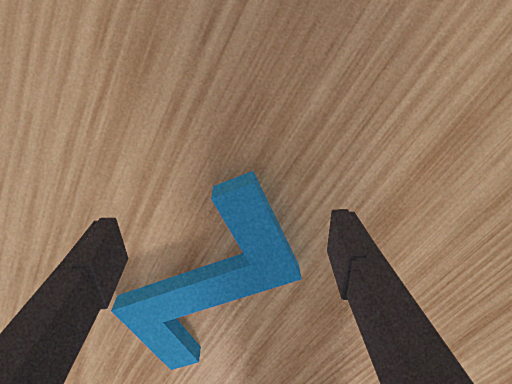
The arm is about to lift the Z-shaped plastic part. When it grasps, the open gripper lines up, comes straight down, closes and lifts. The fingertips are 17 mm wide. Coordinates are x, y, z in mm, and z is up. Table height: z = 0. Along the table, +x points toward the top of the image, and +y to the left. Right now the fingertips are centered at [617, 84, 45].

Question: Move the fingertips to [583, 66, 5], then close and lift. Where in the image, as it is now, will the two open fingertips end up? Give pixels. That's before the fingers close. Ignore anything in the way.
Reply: [194, 237] and [338, 232]

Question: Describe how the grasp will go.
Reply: It's held firmly, and lifts cleanly.

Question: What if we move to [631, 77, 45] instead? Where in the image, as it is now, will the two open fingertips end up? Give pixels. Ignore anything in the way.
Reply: [134, 204] and [354, 196]
